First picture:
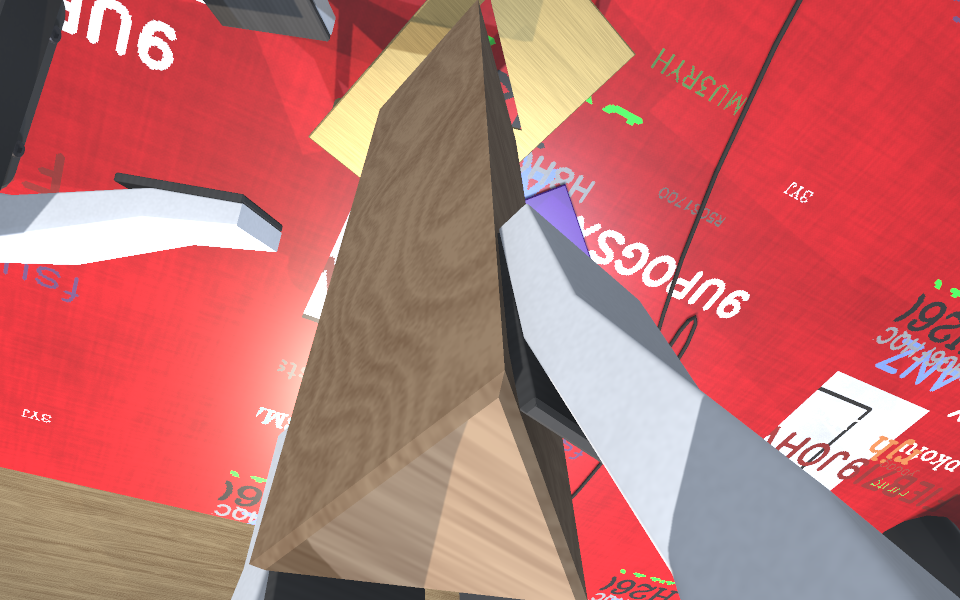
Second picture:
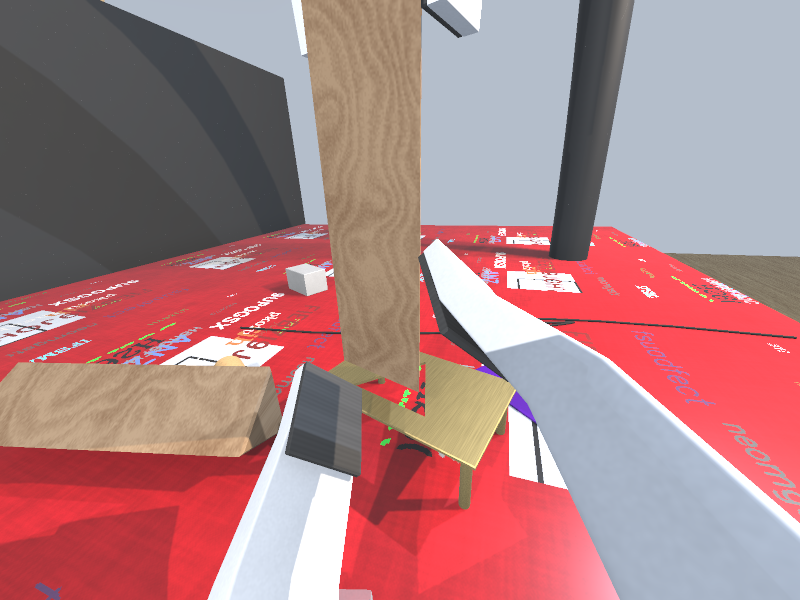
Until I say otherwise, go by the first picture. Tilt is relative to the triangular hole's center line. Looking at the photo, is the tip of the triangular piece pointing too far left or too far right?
It's pointing too far right.
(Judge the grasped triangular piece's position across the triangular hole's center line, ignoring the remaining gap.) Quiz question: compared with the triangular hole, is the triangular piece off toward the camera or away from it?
Toward it
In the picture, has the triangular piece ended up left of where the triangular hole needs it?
Yes
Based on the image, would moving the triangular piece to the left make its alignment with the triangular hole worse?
Yes
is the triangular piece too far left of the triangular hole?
yes
